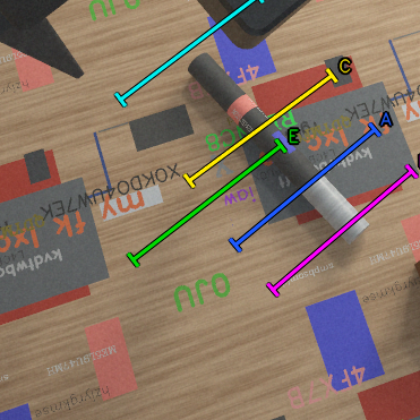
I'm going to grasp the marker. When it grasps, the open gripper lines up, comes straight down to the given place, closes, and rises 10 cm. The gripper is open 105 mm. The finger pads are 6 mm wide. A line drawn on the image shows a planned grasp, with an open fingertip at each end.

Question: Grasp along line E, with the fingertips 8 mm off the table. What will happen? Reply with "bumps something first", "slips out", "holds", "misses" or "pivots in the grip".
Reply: bumps something first
